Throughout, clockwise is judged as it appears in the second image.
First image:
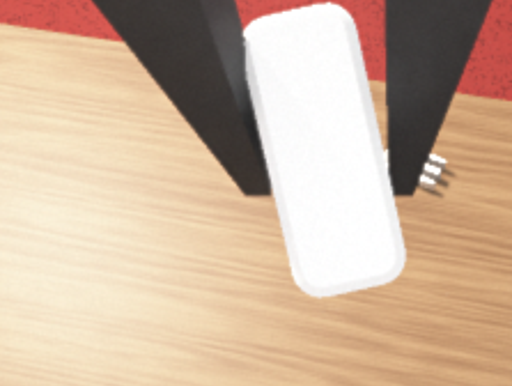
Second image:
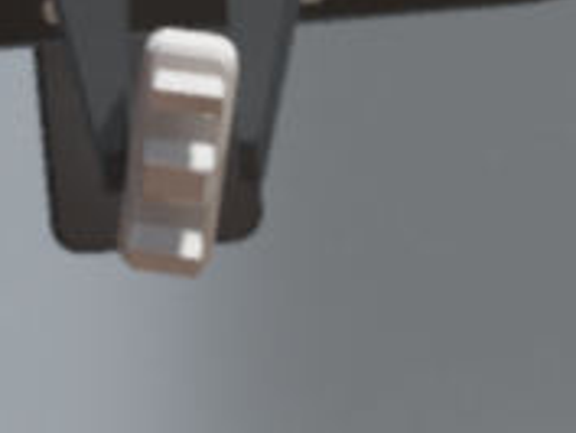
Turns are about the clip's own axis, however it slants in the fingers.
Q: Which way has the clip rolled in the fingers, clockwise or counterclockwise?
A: Clockwise
